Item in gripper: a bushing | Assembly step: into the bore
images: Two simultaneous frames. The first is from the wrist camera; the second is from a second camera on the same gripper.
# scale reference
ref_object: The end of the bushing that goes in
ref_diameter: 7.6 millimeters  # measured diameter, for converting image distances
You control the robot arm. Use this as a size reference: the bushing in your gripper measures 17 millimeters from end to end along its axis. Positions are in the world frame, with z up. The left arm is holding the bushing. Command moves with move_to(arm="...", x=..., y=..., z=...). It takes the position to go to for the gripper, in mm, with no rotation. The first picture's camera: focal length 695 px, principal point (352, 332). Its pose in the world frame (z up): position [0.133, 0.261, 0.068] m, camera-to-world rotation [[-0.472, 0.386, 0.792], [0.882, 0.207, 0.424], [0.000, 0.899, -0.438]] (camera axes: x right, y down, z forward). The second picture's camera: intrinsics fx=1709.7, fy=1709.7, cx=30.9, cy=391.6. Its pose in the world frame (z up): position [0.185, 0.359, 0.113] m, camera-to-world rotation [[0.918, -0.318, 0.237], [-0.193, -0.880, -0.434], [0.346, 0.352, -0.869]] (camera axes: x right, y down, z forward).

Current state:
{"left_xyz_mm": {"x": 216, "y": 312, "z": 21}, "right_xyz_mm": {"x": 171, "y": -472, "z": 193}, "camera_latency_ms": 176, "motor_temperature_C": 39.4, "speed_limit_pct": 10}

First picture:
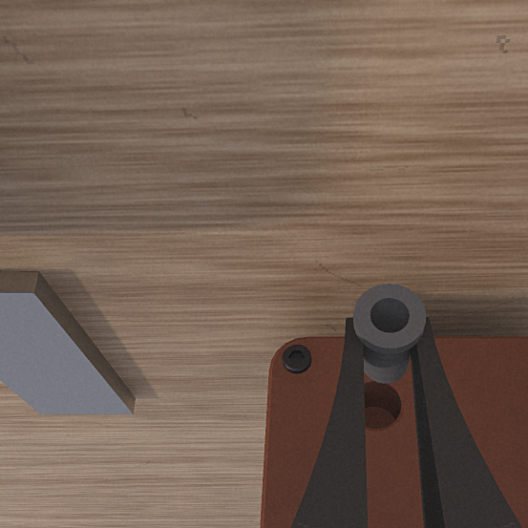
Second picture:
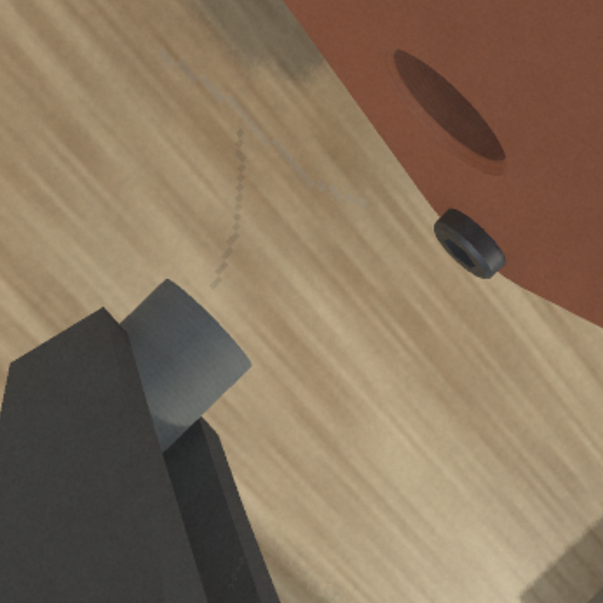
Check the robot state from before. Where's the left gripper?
{"x": 216, "y": 312, "z": 21}
